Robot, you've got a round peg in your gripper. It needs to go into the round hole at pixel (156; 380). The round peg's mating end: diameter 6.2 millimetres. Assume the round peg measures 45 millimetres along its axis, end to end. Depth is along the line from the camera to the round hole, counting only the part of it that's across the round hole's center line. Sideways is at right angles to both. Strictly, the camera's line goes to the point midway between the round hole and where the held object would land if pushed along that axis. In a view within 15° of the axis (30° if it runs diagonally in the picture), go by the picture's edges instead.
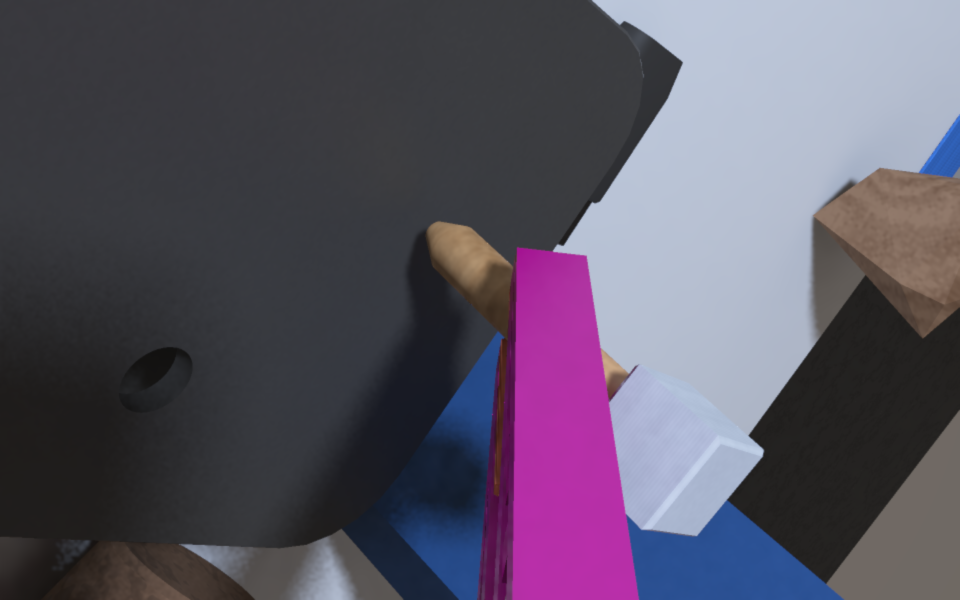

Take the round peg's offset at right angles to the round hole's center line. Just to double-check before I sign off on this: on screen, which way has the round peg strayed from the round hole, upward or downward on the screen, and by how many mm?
Upward, 32.8 mm

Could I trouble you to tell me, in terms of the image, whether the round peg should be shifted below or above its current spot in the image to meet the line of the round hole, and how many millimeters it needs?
Below, 32.8 mm

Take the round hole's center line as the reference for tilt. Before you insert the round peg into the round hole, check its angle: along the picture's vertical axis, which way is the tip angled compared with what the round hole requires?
Up

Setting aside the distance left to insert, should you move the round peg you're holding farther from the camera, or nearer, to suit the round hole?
Nearer
